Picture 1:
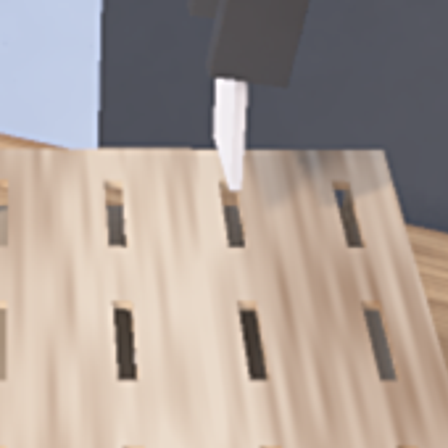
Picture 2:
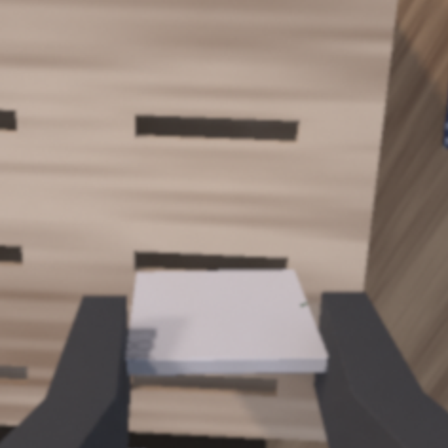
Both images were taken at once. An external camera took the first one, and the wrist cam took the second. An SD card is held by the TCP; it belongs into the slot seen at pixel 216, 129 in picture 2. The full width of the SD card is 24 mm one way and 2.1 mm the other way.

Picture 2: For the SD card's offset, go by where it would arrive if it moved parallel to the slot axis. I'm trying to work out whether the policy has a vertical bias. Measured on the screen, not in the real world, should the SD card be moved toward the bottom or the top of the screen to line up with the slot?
Top
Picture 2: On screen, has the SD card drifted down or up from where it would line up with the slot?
Down
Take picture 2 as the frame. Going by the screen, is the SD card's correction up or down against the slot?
The correction is up on the screen.
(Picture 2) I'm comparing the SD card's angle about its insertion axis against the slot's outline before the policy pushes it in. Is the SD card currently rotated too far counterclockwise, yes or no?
Yes.
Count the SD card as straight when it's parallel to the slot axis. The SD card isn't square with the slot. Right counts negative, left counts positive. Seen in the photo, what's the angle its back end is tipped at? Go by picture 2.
-3°
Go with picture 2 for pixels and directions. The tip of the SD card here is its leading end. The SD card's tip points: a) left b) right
a
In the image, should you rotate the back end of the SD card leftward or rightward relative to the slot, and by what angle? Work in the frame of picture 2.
Leftward, 3°
